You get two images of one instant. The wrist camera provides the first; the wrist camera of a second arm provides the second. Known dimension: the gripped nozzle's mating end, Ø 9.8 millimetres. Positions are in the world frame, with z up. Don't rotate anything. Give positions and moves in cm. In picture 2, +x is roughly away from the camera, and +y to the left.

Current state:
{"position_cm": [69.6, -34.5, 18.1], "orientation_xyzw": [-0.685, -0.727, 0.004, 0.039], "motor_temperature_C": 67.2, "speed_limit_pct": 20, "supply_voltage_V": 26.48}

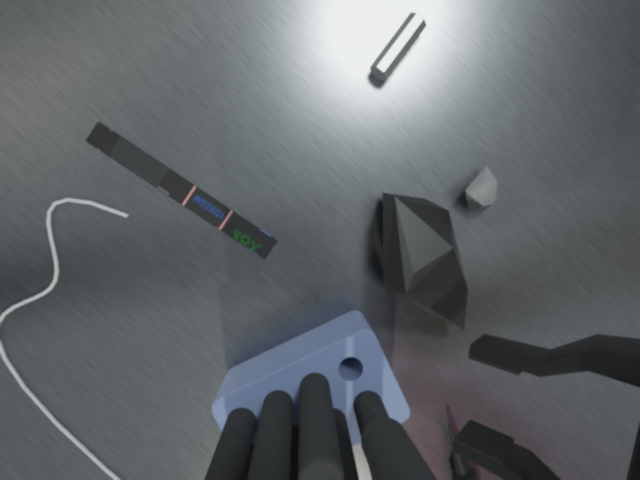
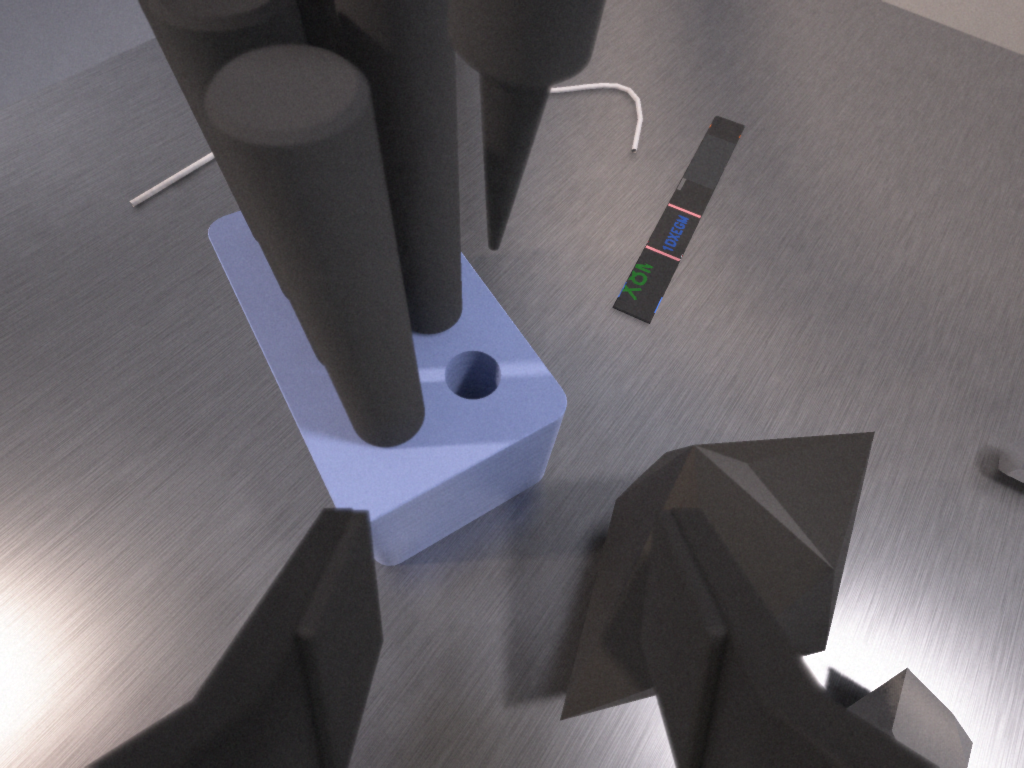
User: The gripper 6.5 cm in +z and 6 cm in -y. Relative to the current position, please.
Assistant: [0.0, -6.0, 6.5]
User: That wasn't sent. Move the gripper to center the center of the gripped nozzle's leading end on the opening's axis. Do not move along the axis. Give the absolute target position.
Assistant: [69.6, -34.1, 18.1]
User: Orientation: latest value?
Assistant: [-0.685, -0.727, 0.004, 0.039]
